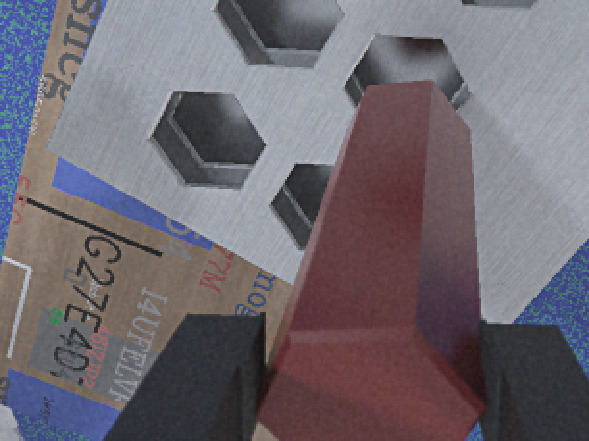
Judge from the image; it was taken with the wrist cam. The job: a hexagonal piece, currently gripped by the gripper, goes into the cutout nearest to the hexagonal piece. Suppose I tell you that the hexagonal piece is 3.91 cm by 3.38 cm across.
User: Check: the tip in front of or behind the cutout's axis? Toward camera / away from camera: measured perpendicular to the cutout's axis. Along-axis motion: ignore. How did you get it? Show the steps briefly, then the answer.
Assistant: Tip at (406,132), cutout at (406,91)
Gap along the axis ≈ 29.1 mm
Pushed straight in, it lands at (411,100)
Its miss has a component of 7.5 px away from the viewer
Scale that way ≈ 2.73 px/mm
Offset = 7.5 / 2.73 = 2.7 mm
So: behind
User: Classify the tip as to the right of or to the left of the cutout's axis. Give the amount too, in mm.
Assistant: 2.4 mm right
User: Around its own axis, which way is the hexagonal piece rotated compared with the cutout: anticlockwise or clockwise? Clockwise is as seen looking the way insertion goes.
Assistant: anticlockwise
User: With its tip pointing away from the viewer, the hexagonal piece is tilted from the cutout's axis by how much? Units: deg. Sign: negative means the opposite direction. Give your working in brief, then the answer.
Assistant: Tip at (406,132)
50 mm back along its center line: (393,221)
If it were straight, that would be at (391,214)
The difference has a component of 6.6 px away from the viewer
At about 3.64 px/mm, that's 6.6 / 3.64 = 1.8 mm
Its back end leans asin(1.8 / 50) = 2° that way, so its tip points toward the viewer
So: -2
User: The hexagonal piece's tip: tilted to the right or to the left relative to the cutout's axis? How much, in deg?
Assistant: 1 deg left
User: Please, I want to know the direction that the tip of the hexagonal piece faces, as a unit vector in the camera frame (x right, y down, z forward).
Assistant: [0.09, -0.43, 0.90]
